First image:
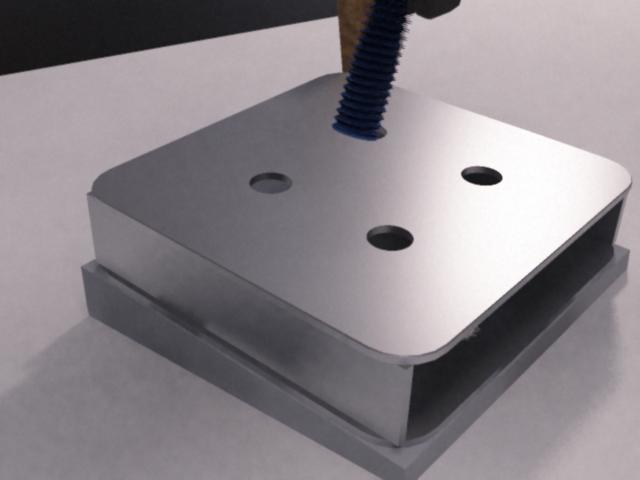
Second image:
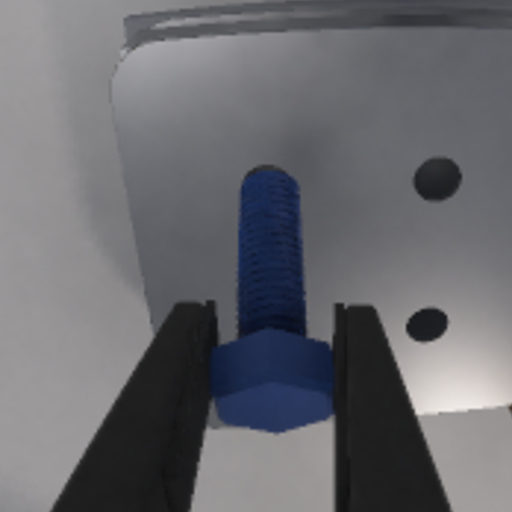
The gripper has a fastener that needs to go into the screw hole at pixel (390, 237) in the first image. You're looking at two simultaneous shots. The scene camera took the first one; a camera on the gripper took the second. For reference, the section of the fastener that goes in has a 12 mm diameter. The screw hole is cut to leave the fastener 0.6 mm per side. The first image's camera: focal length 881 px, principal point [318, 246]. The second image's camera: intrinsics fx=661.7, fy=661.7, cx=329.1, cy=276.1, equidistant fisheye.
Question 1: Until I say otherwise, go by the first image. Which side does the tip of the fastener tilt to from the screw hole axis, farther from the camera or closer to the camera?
Closer

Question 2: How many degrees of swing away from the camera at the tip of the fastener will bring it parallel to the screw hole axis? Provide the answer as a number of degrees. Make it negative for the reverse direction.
+16

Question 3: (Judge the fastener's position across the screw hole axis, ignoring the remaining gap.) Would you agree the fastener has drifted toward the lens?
Yes

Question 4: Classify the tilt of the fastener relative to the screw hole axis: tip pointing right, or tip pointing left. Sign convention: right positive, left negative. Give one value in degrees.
-13

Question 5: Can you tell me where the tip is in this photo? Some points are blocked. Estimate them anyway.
[354, 133]

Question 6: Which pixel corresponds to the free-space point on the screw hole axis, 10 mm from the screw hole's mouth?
[392, 206]

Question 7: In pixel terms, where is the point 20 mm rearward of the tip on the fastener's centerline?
[377, 52]

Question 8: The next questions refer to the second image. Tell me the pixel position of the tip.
[269, 190]

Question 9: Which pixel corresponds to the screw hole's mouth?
[266, 188]

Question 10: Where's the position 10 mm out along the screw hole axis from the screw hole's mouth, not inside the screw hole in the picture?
[266, 205]

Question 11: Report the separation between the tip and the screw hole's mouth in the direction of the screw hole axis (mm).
37.2

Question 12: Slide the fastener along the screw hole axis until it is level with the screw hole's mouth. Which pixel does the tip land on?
[269, 127]

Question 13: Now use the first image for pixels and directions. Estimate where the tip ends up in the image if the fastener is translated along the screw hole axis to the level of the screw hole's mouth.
[347, 260]
